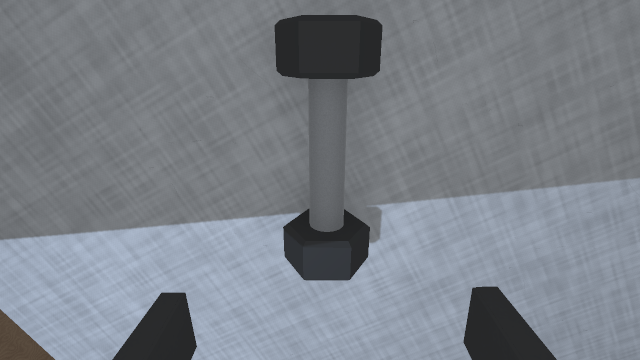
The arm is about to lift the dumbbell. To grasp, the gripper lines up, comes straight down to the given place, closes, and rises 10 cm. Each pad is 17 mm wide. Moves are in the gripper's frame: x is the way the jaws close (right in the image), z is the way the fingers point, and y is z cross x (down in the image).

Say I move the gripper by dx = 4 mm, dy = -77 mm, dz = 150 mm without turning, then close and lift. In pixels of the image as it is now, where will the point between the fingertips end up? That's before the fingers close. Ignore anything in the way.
(328, 22)

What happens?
It swings in the fingers, since they grip too far from its center of mass.
